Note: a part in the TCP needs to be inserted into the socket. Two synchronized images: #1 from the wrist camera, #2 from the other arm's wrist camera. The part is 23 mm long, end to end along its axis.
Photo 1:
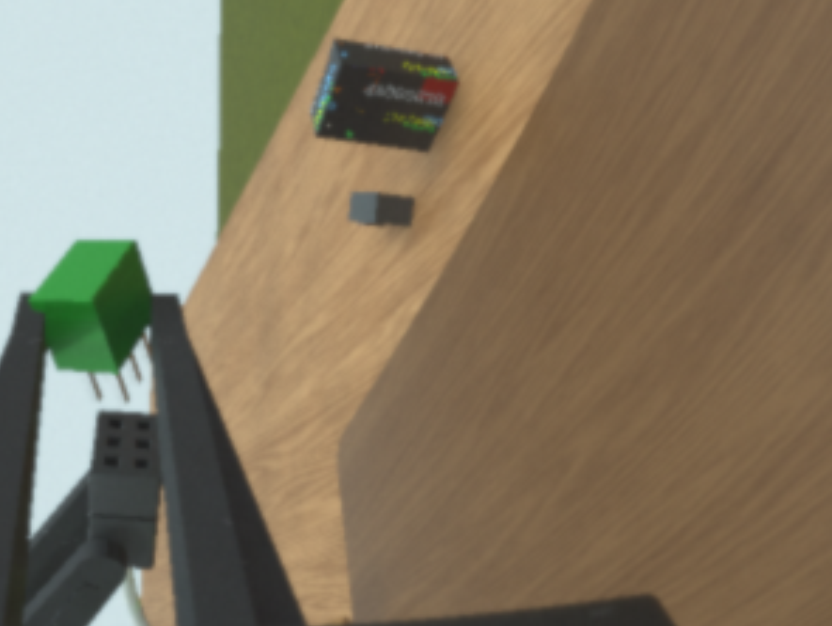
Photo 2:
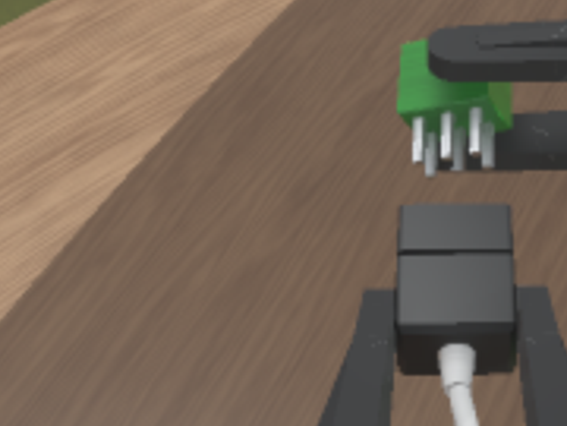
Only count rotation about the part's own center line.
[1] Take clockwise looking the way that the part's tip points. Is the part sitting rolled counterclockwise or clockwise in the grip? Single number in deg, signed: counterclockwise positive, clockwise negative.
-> -25.8
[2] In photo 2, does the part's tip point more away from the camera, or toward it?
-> toward
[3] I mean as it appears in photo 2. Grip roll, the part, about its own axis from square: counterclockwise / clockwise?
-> counterclockwise
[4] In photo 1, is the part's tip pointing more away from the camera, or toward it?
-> away
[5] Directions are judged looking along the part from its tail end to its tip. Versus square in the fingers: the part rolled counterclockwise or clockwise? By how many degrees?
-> clockwise, 25.8°
